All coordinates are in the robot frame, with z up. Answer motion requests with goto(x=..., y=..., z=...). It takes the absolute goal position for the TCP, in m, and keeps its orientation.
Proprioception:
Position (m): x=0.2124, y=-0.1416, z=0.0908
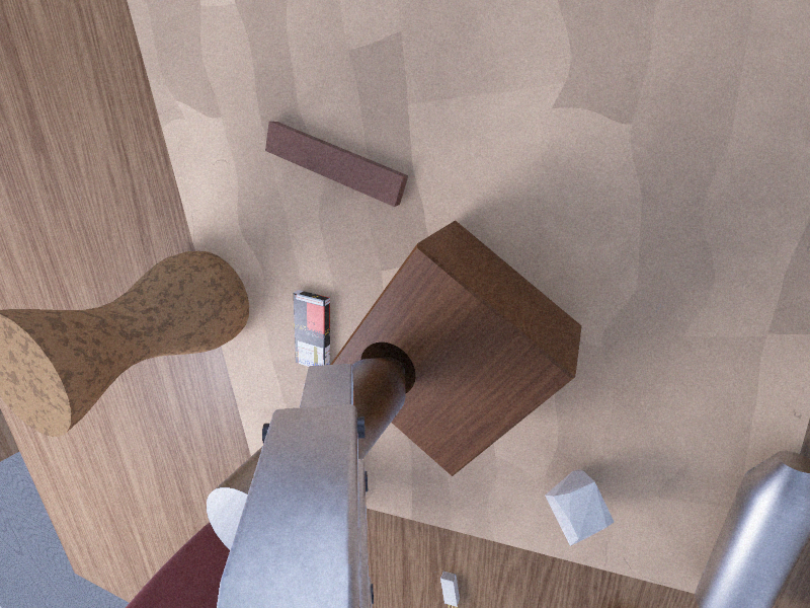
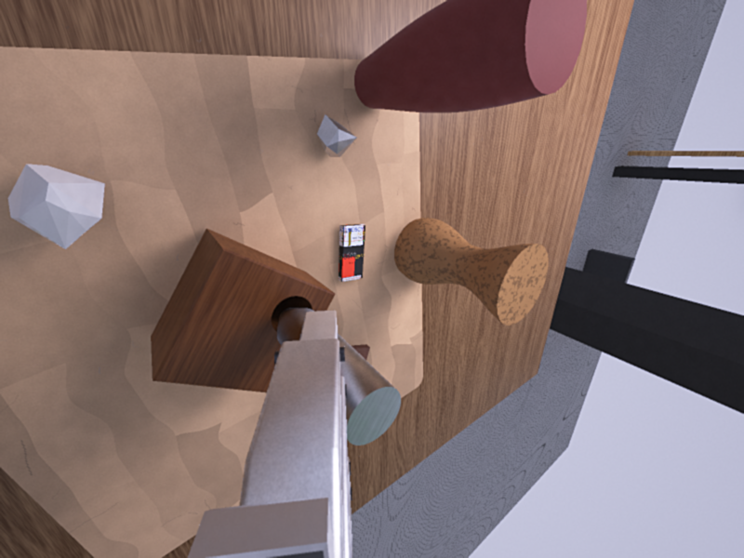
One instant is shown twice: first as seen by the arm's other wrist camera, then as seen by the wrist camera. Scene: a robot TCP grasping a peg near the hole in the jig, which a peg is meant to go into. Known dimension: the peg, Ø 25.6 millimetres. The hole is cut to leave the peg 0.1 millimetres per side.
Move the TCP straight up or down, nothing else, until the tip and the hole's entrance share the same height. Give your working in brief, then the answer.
Now at x=0.2124, y=-0.1416, z=0.0908
Move by x=0.0000, y=0.0000, z=-0.0002
x: 0.2124 + 0.0000 = 0.2124
y: -0.1416 + 0.0000 = -0.1416
z: 0.0908 - 0.0002 = 0.0906
=> goto(x=0.2124, y=-0.1416, z=0.0906)
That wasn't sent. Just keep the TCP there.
goto(x=0.2124, y=-0.1416, z=0.0908)
